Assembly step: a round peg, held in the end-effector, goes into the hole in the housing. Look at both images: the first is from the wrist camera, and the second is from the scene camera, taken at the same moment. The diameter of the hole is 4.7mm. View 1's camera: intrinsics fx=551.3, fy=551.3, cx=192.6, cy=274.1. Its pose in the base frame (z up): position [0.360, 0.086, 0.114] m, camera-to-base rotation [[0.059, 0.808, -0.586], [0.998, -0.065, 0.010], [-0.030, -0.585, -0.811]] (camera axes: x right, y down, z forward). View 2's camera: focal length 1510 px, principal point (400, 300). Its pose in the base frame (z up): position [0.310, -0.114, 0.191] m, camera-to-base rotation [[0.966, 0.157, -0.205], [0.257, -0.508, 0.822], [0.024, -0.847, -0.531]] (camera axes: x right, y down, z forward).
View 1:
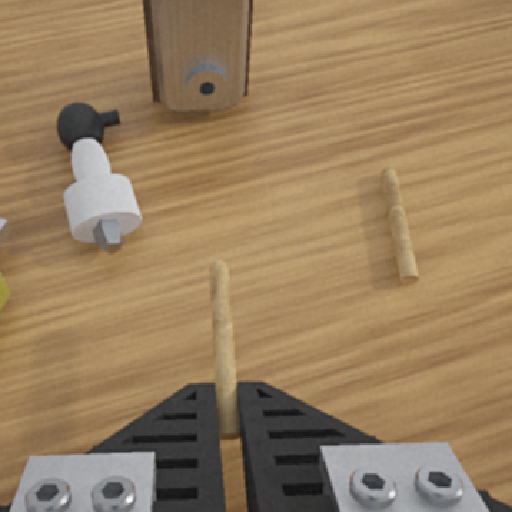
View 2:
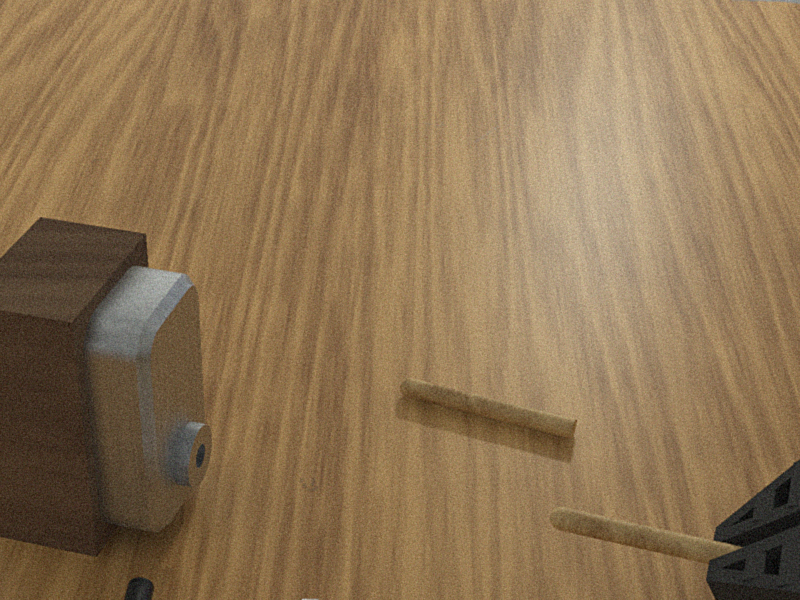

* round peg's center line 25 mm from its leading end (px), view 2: (692, 548)
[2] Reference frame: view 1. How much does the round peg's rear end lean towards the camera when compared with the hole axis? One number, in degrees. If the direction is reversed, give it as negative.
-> -1
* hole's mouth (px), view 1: (207, 88)
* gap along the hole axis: 66.8 mm
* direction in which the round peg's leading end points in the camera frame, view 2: [-0.96, -0.19, 0.22]
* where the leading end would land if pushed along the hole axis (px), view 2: (194, 449)
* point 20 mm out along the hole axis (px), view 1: (212, 133)
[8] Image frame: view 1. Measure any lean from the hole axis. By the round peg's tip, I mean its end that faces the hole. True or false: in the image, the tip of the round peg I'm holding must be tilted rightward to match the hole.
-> False
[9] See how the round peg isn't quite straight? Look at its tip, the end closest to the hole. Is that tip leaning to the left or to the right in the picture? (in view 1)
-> Right
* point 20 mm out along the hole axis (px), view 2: (301, 475)
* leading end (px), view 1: (218, 262)
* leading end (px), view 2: (550, 516)
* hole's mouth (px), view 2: (200, 455)
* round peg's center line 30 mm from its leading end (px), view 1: (226, 390)
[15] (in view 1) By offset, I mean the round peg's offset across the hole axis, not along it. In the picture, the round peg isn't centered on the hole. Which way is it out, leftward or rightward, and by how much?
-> Leftward, 2.2 mm
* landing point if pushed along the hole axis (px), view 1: (198, 78)
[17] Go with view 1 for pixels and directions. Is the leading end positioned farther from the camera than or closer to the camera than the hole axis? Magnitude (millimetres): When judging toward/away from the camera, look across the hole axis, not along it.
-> closer, 3.6 mm
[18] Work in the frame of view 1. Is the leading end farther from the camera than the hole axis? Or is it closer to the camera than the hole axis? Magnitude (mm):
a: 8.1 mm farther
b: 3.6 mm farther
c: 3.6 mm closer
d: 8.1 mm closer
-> c
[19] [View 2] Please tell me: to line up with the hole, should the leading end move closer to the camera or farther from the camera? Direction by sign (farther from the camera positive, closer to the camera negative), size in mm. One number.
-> 4.1
